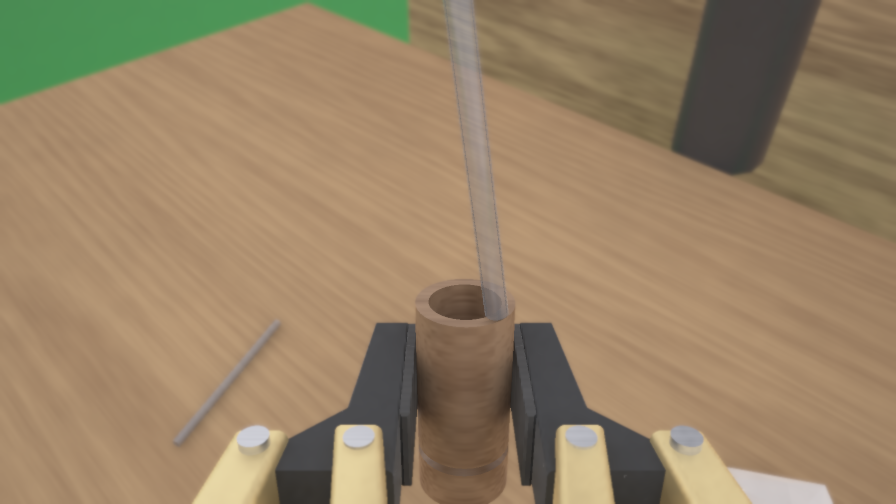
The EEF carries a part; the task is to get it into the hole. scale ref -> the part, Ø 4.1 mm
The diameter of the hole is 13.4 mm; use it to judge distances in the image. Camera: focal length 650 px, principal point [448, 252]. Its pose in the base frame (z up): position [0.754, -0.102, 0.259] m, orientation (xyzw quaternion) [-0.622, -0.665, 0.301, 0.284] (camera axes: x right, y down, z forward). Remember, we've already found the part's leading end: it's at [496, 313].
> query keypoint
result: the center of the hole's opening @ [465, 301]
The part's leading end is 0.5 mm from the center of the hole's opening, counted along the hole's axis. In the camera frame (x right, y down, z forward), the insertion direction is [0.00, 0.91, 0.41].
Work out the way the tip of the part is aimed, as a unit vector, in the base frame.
[0.19, 0.15, -0.97]
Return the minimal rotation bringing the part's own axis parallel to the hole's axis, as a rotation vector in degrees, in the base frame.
[-7, -6, -2]
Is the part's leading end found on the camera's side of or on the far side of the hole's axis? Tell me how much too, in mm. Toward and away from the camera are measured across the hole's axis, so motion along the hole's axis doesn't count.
Camera's side, 5 mm
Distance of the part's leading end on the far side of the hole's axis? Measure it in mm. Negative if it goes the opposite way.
-5
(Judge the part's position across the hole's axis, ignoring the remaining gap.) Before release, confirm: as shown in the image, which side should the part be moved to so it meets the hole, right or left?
Left
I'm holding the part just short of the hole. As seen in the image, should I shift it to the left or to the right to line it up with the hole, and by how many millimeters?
To the left, 6 mm
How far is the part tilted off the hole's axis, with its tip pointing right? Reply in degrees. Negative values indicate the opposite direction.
7.6
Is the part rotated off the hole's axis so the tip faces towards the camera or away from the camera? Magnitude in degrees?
Away, 5.5 degrees
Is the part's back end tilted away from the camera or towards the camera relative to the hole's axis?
Towards
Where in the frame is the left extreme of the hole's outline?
[428, 300]
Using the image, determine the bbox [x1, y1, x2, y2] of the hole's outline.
[428, 284, 501, 319]
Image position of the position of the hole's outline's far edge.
[466, 284]
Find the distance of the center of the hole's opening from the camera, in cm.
11.9 cm
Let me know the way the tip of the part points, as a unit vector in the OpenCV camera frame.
[0.14, 0.86, 0.49]
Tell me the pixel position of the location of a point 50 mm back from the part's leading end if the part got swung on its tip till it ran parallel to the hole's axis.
[507, 8]
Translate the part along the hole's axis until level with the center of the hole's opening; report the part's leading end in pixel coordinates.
[496, 315]
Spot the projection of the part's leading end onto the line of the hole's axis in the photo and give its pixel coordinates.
[465, 298]
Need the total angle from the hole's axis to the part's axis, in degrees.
9.4 degrees
